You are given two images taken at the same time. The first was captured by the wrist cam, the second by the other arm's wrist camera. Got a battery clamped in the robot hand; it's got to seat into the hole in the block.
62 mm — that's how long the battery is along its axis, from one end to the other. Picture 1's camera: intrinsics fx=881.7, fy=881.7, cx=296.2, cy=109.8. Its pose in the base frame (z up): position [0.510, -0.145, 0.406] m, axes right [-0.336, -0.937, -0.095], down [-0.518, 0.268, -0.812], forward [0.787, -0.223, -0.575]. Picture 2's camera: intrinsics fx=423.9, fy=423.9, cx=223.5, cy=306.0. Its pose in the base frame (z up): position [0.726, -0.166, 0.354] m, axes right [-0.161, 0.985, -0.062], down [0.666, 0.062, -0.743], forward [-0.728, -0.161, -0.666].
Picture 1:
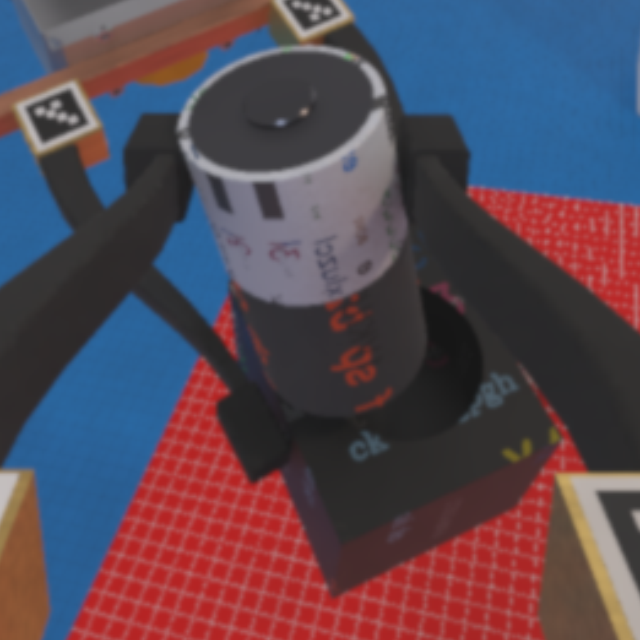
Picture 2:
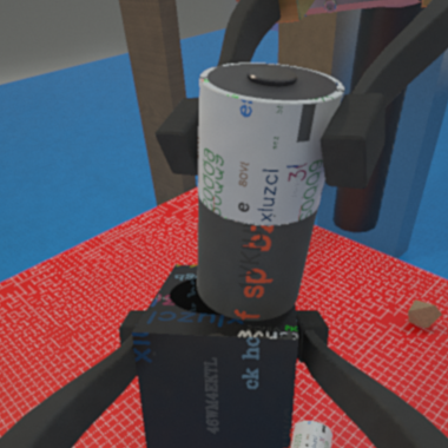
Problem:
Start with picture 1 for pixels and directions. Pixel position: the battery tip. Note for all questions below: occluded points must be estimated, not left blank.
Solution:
(343, 343)
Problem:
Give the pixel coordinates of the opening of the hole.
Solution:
(399, 356)
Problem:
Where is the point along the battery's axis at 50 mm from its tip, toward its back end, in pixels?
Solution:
(293, 157)
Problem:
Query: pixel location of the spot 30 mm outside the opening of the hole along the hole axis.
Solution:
(415, 285)
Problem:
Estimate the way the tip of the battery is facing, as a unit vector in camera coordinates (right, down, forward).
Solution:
[0.19, 0.77, 0.61]
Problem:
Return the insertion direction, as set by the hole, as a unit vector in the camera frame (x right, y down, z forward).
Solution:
[0.00, 0.63, 0.77]
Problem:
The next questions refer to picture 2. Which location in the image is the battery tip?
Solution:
(247, 286)
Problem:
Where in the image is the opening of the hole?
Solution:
(218, 292)
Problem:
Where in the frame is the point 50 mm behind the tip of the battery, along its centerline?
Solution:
(266, 128)
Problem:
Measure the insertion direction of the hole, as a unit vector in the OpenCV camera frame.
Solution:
[0.01, 0.90, 0.43]
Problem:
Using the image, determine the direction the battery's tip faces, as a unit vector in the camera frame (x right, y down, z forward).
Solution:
[-0.05, 0.74, 0.67]
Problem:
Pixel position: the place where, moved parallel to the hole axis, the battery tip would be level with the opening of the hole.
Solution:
(247, 300)
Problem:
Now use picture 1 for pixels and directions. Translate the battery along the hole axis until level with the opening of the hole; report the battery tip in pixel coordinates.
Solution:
(342, 353)
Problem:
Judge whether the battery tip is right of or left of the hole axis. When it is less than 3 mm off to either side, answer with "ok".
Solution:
left
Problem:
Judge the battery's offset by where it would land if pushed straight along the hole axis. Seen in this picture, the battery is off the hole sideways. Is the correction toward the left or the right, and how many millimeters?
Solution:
Toward the right, 11.5 mm
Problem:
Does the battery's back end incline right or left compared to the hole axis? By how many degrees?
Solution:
left, 13.7 degrees
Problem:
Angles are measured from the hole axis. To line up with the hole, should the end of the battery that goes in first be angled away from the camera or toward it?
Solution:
away
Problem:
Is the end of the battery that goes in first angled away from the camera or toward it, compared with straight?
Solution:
toward
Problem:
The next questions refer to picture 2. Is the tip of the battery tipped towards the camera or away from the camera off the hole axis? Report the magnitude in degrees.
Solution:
away, 16.2 degrees
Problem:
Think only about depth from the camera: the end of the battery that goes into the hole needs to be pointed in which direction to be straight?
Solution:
Toward the camera
